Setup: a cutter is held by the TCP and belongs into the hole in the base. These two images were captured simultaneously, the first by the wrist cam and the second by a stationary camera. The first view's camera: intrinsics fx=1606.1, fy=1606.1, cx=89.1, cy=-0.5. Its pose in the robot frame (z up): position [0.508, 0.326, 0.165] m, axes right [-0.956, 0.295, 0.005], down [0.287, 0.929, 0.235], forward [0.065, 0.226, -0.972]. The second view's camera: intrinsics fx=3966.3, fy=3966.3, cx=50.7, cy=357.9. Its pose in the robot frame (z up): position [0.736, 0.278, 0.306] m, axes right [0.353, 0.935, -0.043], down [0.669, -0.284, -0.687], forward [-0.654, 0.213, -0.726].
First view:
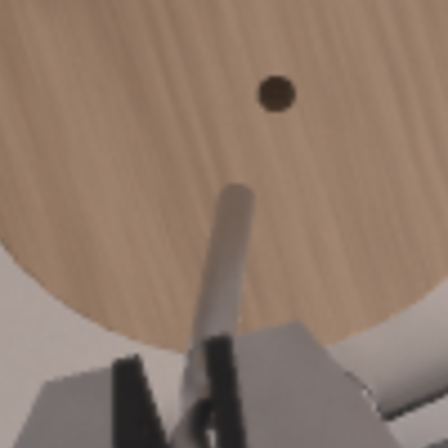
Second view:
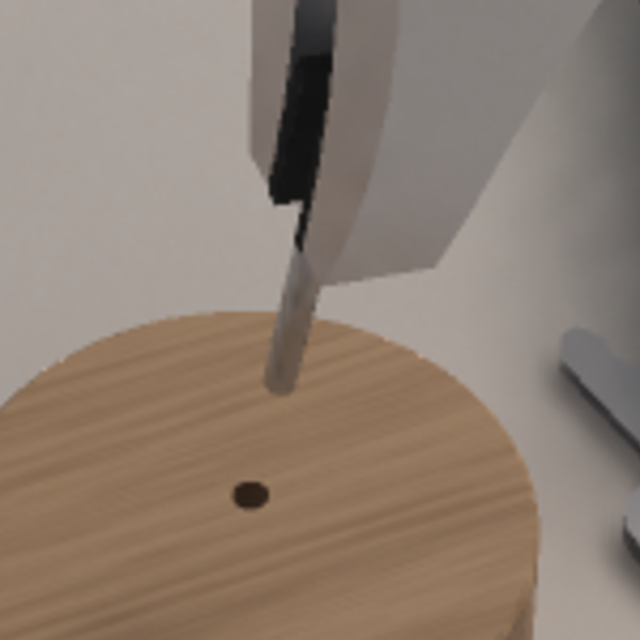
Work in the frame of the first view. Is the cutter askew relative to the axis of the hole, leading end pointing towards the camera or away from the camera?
Towards
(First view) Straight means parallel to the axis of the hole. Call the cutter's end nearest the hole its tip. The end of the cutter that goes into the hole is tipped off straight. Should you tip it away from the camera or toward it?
away
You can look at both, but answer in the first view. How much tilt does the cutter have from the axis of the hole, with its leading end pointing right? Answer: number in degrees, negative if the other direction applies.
11
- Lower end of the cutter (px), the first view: (237, 198)
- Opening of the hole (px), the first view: (276, 94)
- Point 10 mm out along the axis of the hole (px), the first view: (290, 127)
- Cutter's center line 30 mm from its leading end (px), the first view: (198, 417)
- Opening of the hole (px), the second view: (250, 495)
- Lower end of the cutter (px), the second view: (279, 383)
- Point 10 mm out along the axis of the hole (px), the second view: (249, 424)
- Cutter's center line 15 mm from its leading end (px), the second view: (301, 288)
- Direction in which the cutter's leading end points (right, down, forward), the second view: [-0.08, 0.56, 0.83]
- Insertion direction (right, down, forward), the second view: [0.04, 0.69, 0.73]
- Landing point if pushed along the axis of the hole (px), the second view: (279, 538)
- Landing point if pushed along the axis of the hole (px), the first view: (215, 117)
